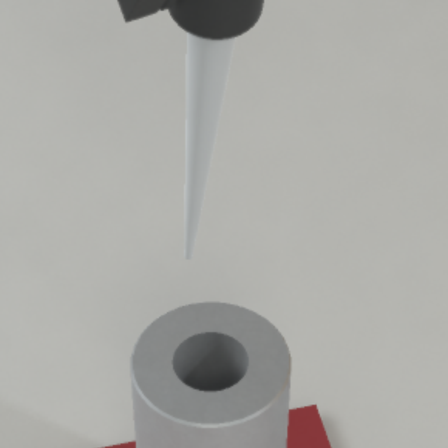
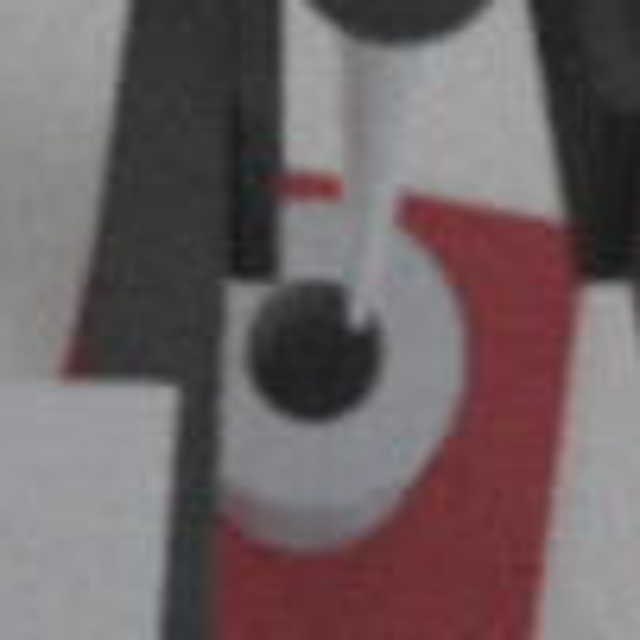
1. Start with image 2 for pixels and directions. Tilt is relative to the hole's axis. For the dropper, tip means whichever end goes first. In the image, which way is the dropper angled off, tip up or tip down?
Tip down
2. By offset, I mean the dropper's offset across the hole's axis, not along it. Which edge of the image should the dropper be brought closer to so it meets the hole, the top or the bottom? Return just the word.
top
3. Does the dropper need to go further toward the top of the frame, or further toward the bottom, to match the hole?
Further toward the top
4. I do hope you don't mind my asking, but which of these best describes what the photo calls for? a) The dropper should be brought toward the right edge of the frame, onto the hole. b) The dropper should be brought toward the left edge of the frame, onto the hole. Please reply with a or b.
b
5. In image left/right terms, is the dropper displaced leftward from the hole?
No
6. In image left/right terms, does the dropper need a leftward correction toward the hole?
Yes
